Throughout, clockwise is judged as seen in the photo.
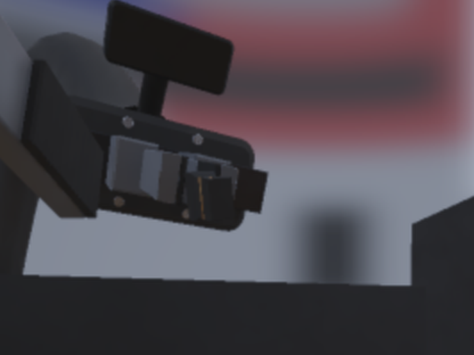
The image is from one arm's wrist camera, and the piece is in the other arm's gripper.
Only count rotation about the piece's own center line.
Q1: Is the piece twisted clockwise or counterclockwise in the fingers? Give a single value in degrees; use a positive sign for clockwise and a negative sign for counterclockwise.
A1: -14

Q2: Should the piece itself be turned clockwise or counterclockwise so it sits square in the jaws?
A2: clockwise
